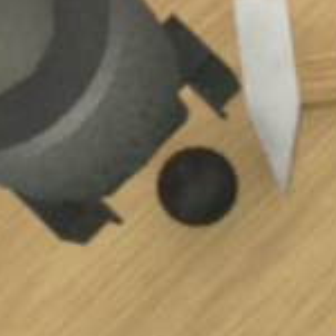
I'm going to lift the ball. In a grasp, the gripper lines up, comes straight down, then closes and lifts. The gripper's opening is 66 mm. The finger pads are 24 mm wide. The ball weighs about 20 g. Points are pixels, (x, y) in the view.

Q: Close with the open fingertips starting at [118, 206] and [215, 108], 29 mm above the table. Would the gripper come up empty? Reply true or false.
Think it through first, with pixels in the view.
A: Way in: clear.
The fingers overlap it by 9 mm from their tips.
They meet a corner or a slope.
That's too steep for friction to hold.
Answer: true
